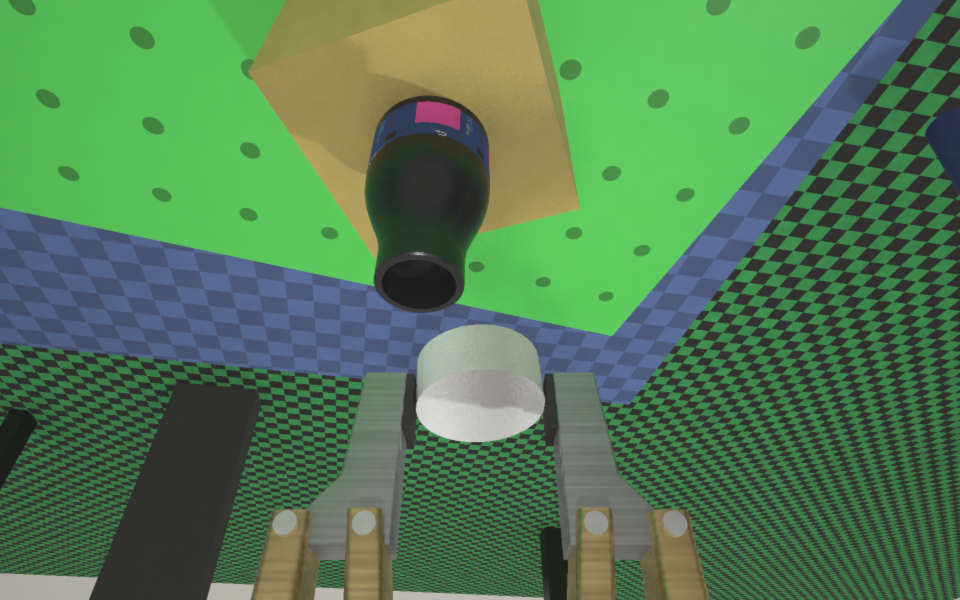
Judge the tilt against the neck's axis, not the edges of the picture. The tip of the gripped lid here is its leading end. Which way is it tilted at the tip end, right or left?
left
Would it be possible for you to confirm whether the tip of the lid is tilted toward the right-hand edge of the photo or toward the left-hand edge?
It is tilted toward the left-hand edge.
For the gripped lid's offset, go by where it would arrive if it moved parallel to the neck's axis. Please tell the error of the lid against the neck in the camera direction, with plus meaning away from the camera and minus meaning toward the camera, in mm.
-3.0 mm
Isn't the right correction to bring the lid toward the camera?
No
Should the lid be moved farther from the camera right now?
Yes
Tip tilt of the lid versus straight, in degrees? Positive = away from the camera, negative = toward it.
+5°
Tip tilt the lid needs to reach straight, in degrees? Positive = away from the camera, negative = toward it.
-5°
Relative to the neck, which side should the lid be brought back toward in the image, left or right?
Left
